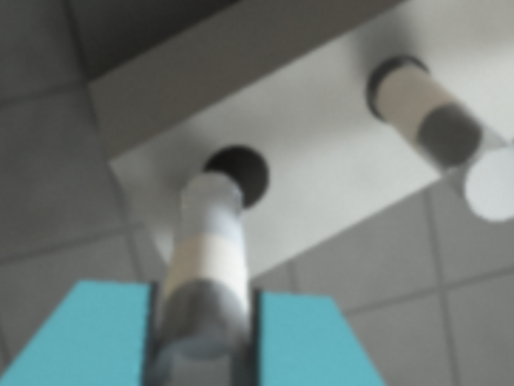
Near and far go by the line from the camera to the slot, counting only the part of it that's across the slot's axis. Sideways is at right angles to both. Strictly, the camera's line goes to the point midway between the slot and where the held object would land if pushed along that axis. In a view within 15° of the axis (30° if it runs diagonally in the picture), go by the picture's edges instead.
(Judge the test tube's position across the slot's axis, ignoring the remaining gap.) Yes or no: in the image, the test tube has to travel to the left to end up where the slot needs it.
No
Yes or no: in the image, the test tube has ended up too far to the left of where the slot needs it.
Yes
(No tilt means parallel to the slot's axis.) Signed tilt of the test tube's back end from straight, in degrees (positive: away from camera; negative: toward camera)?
-10°
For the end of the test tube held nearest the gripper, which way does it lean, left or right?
left
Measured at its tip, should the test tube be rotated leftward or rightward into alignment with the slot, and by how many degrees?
Leftward, 5°
